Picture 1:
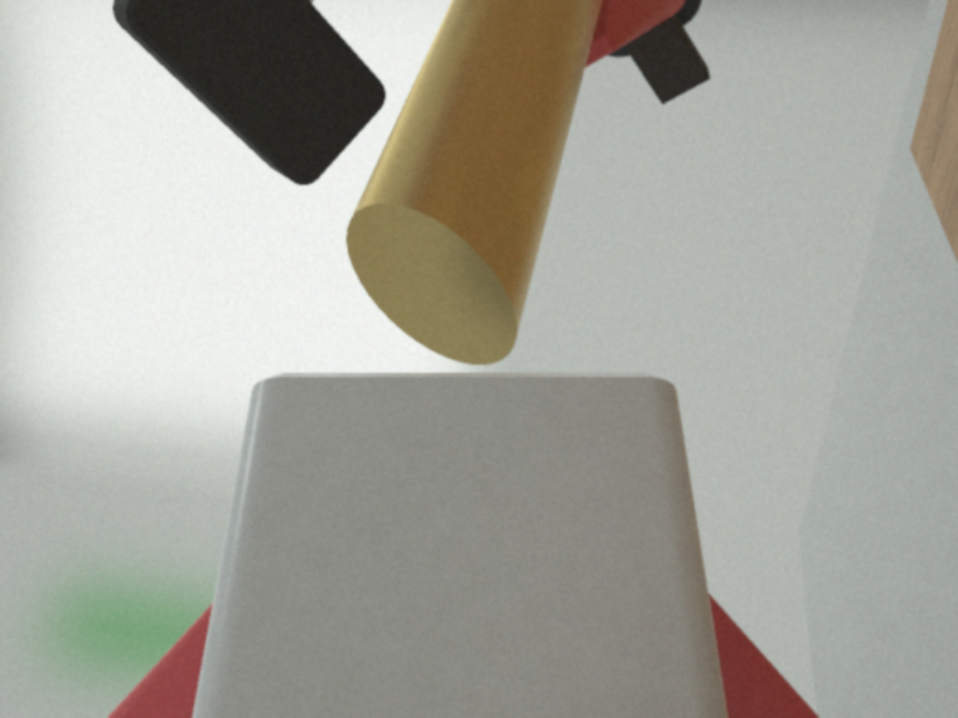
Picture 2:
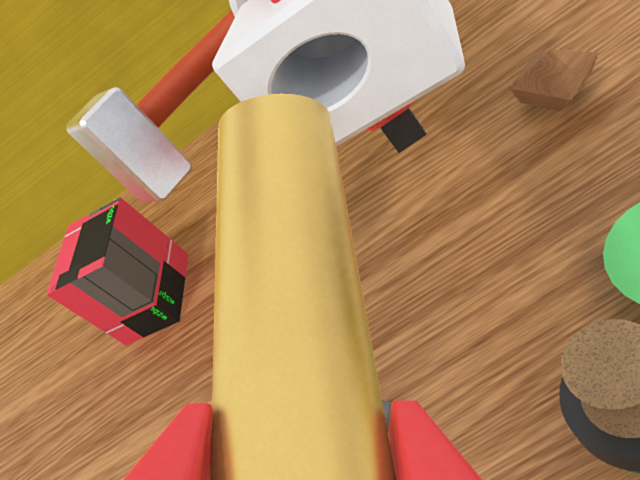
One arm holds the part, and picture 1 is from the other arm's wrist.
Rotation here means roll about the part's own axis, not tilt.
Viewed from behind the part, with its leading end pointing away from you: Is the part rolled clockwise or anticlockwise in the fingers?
anticlockwise
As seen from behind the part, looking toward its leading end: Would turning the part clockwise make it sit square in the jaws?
yes
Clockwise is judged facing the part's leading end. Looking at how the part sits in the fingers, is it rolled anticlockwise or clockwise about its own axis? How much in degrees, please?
clockwise, 3 degrees
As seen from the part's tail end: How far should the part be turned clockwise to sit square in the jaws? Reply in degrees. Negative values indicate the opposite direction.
3
